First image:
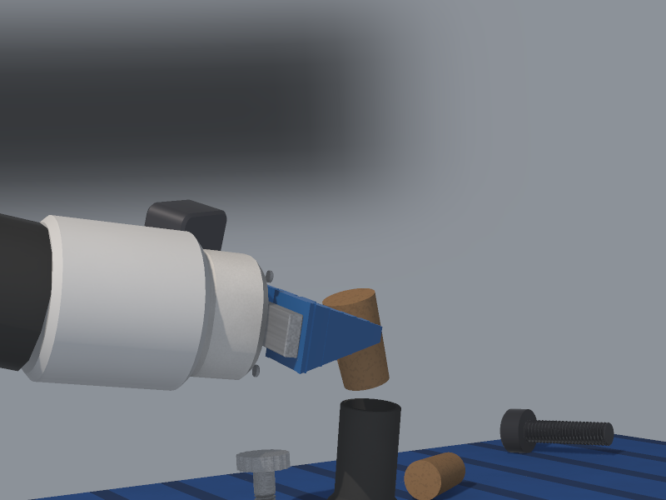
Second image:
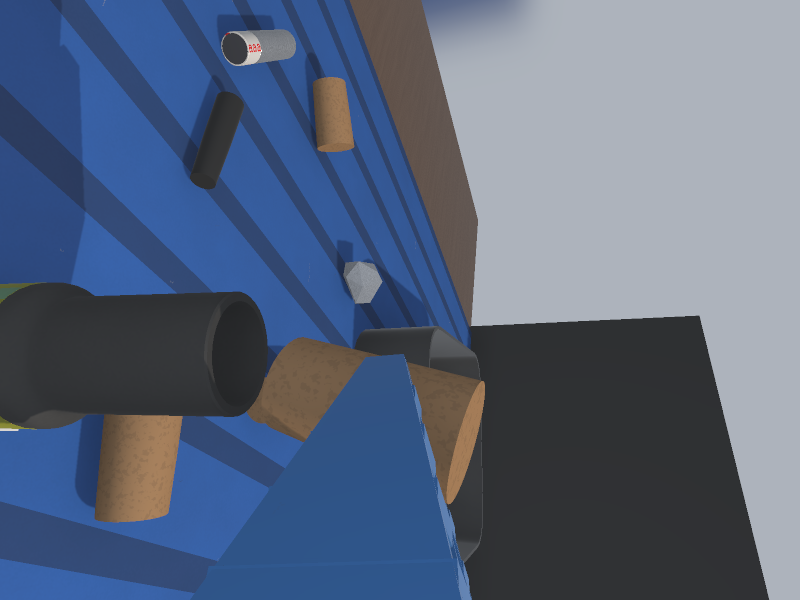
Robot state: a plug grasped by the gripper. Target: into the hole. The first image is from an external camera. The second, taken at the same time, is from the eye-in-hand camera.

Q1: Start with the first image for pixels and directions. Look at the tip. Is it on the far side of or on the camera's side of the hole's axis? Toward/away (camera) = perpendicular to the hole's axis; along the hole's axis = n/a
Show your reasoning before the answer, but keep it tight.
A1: The first image: tip at (366, 381), hole at (370, 404)
The second image: tip at (291, 382), hole at (241, 353)
Let g be the gap along the axis, d the offset away from the first image's camera, and s the offset to the right in the first image
s ≈ -2.5 mm
In the first image it looks 10.0 mm out along the axis: 0.98 g + 0.21 d = 10.0
In the second image it looks 6.4 mm across the axis (down is positive): -0.85 d - 0.53 s = 6.4
Solving: g = 11.5 mm, d = -6.0 mm
Answer: camera's side

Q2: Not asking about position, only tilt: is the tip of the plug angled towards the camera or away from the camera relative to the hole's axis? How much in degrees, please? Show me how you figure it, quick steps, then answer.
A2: If it were straight, the plug would be seen about 79° from end-on
It's seen about 71° from end-on
Its rear end leans 79 - 71 = 8° towards the camera, so its tip points away from the camera
Answer: away, 8°

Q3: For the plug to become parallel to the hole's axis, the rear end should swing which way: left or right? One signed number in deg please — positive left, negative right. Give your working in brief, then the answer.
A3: Tip at (366, 381)
30 mm back along its center line: (353, 317)
If it were straight, that would be at (371, 314)
The difference has a component of 18.0 px left
At about 2.29 px/mm, that's 18.0 / 2.29 = 7.9 mm
Its rear end leans asin(7.9 / 30) = 15° that way, so its tip points right
Answer: -15
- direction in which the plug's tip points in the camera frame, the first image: [0.21, 0.95, 0.23]
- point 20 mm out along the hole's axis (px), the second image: (328, 352)
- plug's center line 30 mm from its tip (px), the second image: (420, 425)
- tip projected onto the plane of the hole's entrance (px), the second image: (242, 382)
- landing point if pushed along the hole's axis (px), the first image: (364, 407)

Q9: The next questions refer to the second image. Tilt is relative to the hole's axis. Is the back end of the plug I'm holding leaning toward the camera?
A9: Yes.

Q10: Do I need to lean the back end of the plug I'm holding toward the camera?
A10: No.
